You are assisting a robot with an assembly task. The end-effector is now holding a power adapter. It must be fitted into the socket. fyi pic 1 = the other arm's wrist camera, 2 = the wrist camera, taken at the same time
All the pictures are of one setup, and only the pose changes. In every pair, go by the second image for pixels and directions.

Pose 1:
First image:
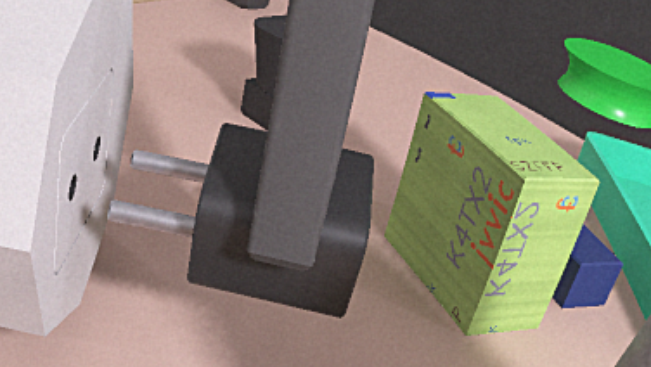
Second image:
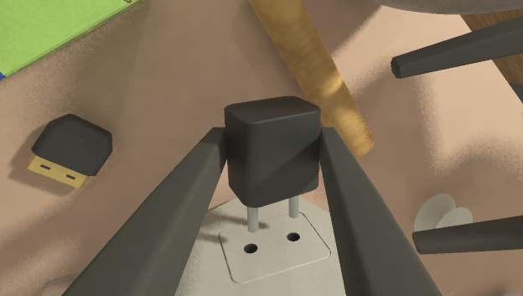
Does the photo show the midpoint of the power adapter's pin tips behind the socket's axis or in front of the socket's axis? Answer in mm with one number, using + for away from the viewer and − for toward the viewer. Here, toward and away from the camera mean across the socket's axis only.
1.8
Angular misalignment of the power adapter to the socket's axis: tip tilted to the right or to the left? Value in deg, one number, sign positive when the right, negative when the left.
0
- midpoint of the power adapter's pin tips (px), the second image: (274, 222)
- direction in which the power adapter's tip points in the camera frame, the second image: [0.00, 0.95, 0.30]
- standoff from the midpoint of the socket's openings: 8.4 mm

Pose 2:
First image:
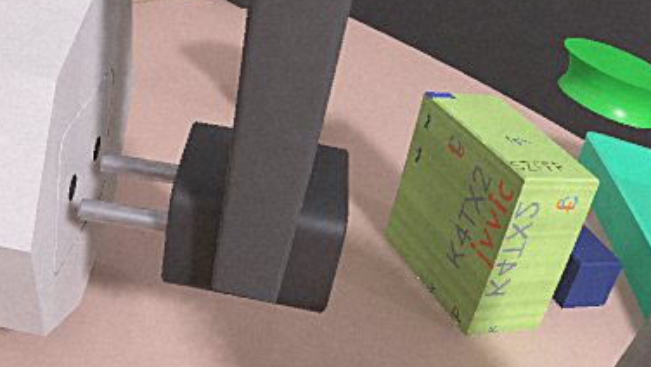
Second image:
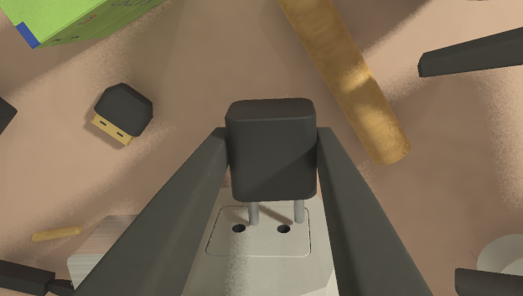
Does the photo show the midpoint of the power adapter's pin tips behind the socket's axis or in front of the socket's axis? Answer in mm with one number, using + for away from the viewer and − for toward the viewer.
-0.5
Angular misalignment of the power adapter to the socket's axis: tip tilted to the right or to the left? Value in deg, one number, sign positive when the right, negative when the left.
2
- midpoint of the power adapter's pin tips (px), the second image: (276, 222)
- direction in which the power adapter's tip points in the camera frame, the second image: [0.03, 0.95, 0.31]
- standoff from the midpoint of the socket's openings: 3.2 mm

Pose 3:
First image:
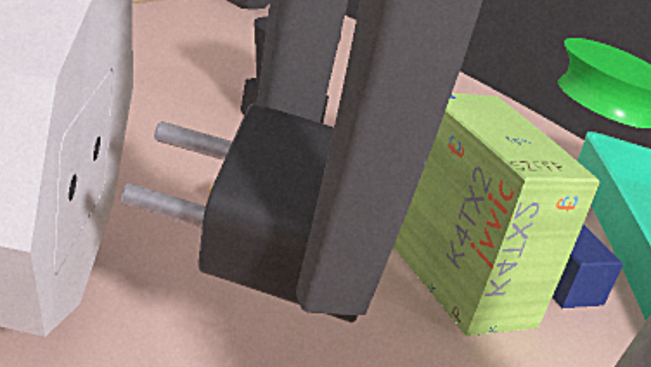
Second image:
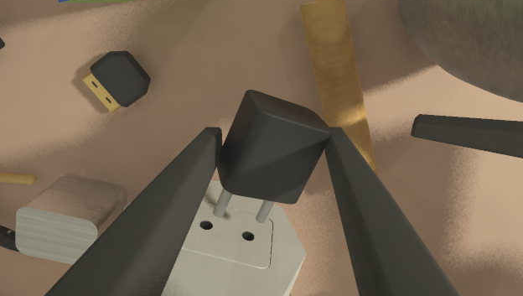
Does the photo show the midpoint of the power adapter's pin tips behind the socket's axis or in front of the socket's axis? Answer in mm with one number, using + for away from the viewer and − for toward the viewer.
-5.4
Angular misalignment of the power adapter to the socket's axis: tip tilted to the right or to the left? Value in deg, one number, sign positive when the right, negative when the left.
-7
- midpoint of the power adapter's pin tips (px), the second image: (239, 217)
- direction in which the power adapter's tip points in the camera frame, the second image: [-0.41, 0.88, 0.25]
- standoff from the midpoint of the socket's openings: 12.3 mm

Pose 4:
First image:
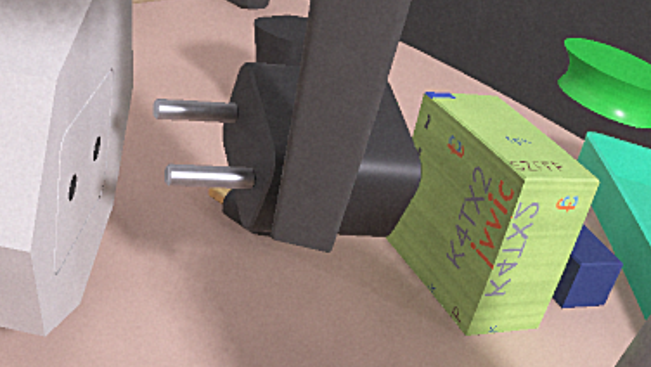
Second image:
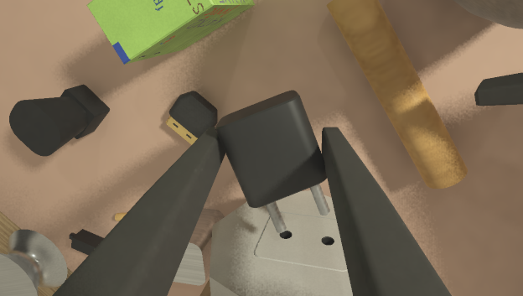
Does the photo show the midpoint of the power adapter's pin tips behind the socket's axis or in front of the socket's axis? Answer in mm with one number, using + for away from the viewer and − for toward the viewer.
-9.5
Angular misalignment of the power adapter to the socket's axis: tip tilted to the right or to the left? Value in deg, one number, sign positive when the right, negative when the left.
21
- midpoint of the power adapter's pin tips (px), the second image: (303, 221)
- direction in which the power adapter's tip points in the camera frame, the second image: [0.36, 0.92, 0.18]
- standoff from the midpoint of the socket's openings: 15.3 mm

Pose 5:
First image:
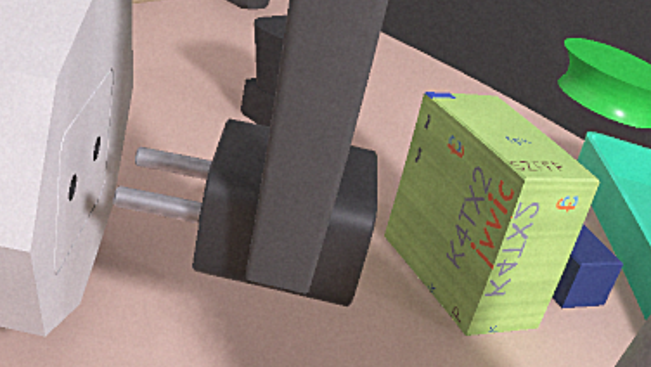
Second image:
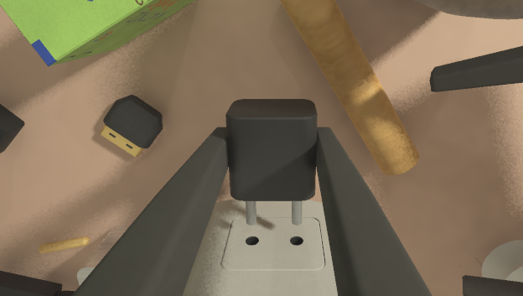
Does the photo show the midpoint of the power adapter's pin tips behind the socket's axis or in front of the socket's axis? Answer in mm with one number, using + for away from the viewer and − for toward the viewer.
0.0
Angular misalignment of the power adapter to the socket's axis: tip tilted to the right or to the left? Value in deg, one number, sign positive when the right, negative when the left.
0
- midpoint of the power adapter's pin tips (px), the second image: (274, 222)
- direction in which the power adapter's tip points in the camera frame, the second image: [0.00, 0.95, 0.30]
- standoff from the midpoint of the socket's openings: 9.0 mm
